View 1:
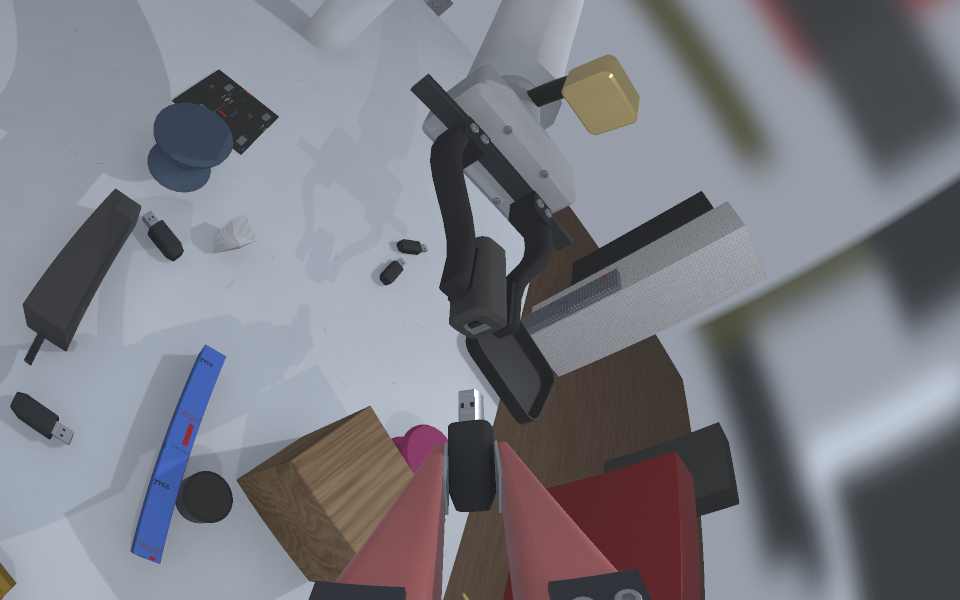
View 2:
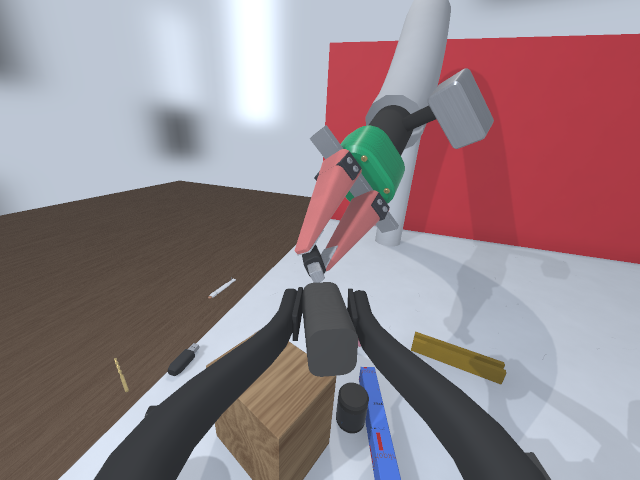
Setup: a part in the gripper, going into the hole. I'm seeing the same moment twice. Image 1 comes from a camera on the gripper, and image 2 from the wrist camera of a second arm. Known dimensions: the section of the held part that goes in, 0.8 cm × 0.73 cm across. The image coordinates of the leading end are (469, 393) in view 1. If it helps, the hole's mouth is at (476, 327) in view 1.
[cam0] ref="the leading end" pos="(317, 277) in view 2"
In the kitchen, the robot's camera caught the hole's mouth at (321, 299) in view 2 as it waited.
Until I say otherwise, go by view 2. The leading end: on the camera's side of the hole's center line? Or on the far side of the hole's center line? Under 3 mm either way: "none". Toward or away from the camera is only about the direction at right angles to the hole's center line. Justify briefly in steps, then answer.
View 2: leading end at (317, 277), hole at (321, 299)
View 1: leading end at (469, 393), hole at (476, 327)
Let g be the gap along the axis, d the offset away from view 2's camera, and s the offset to the right in view 2
s ≈ 1.0 mm
In view 2 it looks 13.1 mm out along the axis: 0.52 g - 0.85 d + 0.01 s = 13.1
In view 1 it looks 23.5 mm out along the axis: 0.86 g + 0.23 d - 0.44 s = 23.5
Solving: g = 27.5 mm, d = 1.4 mm
Answer: none
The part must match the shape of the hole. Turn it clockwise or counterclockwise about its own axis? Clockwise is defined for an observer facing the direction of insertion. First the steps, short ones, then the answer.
Across its leading end, its midline runs from (312, 279) to (323, 274)
Matched to the hole, that would run from (311, 277) to (323, 276)
So it's rolled about 25° clockwise
Answer: Counterclockwise
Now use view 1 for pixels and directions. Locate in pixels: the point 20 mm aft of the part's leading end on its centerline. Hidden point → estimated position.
(471, 447)
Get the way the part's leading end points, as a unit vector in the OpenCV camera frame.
[-0.03, -0.83, 0.56]
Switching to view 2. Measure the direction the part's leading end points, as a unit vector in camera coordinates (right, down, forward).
[0.14, 0.35, -0.92]
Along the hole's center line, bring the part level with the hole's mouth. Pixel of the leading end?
(323, 301)
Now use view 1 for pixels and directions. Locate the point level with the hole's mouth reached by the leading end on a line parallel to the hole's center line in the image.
(471, 326)
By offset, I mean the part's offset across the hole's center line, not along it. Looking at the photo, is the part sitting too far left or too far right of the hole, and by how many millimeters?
Too far left, 1.6 mm
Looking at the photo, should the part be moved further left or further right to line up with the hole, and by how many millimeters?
Further right, 1.6 mm
